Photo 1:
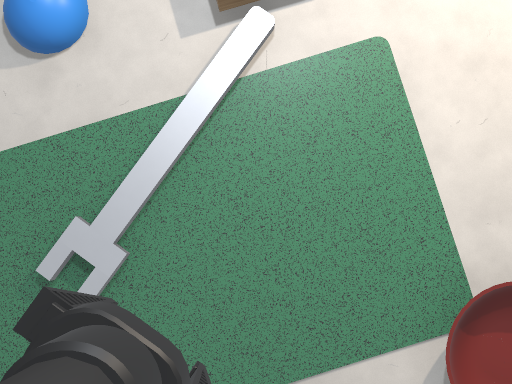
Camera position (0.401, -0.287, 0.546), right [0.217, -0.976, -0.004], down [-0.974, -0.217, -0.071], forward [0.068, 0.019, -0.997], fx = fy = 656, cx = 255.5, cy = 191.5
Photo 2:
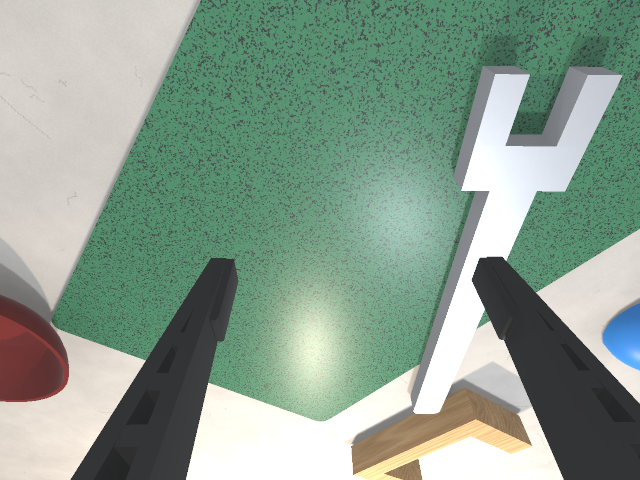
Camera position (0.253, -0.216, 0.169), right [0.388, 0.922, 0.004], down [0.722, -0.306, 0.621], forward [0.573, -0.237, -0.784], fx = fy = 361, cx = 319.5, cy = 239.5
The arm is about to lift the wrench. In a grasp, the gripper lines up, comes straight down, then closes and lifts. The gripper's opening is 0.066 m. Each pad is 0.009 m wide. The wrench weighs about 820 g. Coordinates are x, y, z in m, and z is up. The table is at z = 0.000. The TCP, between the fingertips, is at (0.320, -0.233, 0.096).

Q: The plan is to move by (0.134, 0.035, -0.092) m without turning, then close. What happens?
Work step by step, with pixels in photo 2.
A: Open fingertips: (410, 296) and (509, 295)
Their height above the table: 0.004 m
Way in: clear.
The fingers overlap it by 0.010 m from their tips.
Width at the pads: 0.023 m
Once gripped, the pads press on it head-on.
Weight: about 820 g
Center of mass: (469, 285), 0.012 m horizontally from the middle of where it's gripped
The pads can hold that.
Answer: It's held firmly, and lifts cleanly.

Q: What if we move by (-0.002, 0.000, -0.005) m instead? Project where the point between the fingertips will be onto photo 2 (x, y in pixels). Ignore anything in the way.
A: (351, 250)

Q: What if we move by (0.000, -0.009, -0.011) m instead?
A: (325, 253)
